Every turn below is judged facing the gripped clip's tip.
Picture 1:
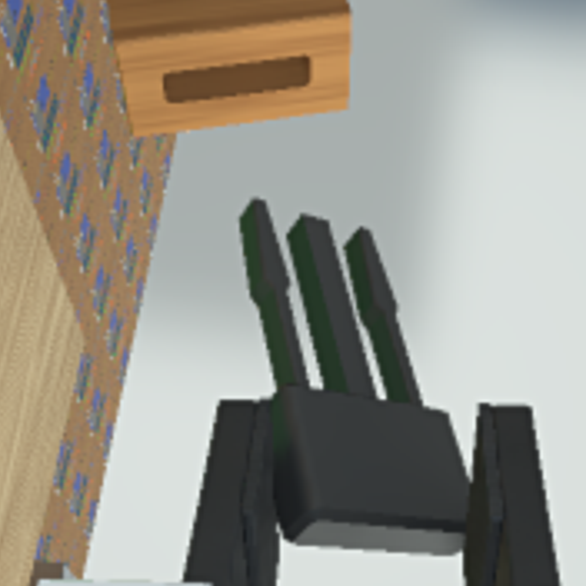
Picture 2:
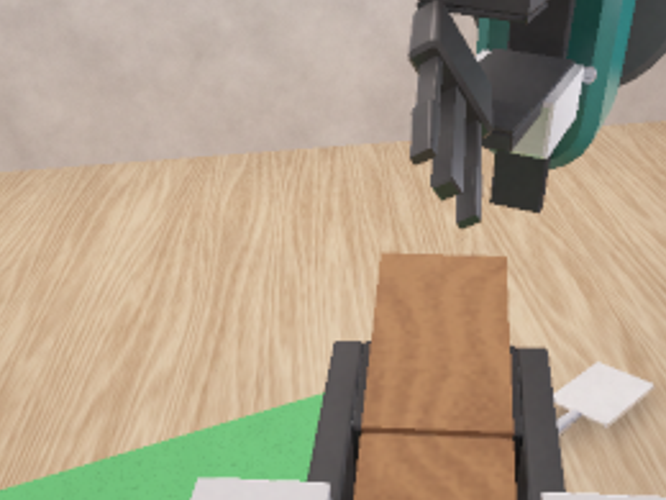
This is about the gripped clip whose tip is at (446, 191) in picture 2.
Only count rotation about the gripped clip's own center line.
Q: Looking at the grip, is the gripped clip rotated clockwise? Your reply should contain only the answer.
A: No
